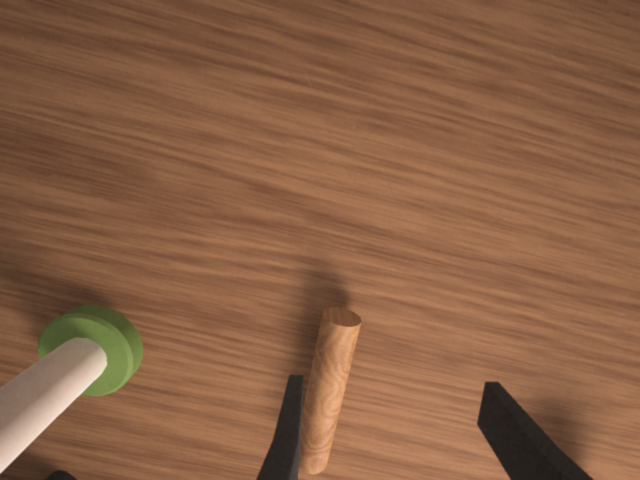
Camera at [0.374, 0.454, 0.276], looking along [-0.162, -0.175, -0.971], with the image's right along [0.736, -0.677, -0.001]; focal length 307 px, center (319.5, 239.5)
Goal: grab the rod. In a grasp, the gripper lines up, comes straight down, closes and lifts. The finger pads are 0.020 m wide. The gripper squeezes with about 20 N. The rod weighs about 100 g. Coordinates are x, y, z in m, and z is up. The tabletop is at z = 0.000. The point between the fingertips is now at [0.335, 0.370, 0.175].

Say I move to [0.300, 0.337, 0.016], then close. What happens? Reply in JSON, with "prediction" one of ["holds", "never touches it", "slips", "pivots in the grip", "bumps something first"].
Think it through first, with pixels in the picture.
Open fingertips: [309, 315] and [384, 317]
Their height above the table: 0.016 m
Way in: clear.
The fingers overlap it by 0.020 m from their tips.
Width at the pads: 0.037 m
Once gripped, the pads press on it about 5° from head-on.
Weight: about 100 g
Center of mass: [325, 391], 0.079 m horizontally from the middle of where it's gripped
The pads can hold that.
Answer: {"prediction": "holds"}
